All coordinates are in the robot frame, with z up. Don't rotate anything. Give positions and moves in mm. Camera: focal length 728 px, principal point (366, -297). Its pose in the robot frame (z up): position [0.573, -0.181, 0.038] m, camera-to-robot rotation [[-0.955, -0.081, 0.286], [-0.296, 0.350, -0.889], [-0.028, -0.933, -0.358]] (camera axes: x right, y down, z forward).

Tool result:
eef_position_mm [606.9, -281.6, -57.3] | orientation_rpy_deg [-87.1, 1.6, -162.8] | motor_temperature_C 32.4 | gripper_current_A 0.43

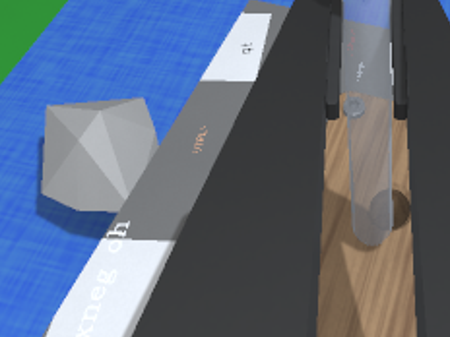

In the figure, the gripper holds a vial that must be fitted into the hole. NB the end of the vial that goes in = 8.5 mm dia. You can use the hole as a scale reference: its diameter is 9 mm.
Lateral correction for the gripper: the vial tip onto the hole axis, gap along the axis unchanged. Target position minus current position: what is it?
[-1.8, -7.1, 0.0]
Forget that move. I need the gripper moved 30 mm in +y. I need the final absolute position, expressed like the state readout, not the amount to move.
[606.9, -251.6, -57.3]
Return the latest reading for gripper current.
0.43 A
